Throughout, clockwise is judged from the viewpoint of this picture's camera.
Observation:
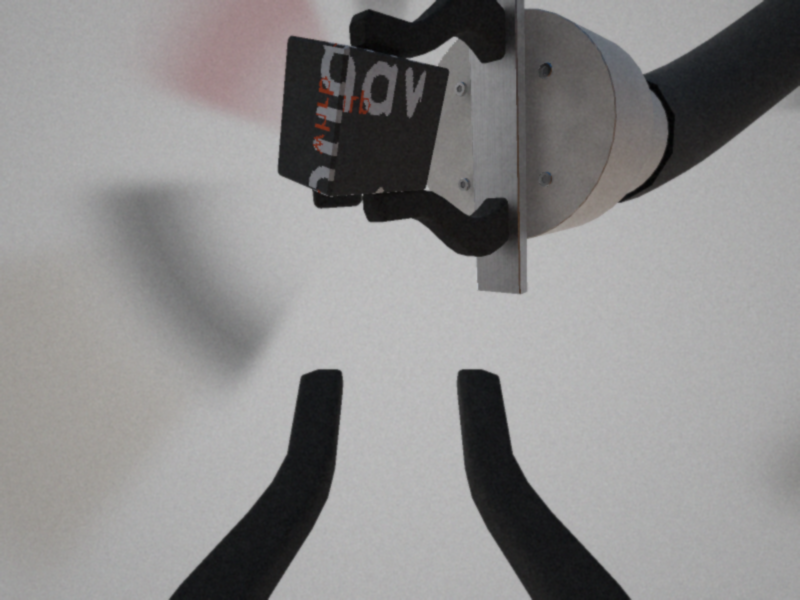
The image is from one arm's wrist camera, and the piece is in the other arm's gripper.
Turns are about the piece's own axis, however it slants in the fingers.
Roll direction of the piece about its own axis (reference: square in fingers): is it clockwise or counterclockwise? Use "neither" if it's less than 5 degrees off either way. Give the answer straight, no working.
Clockwise
